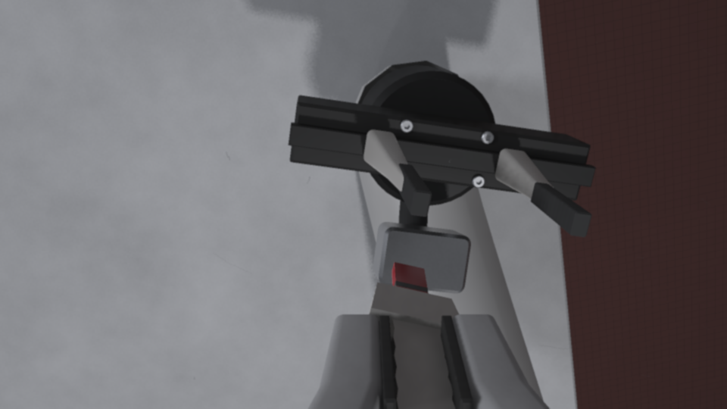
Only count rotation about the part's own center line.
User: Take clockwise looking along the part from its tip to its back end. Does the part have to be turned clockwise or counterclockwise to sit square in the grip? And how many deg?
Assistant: 13 degrees clockwise
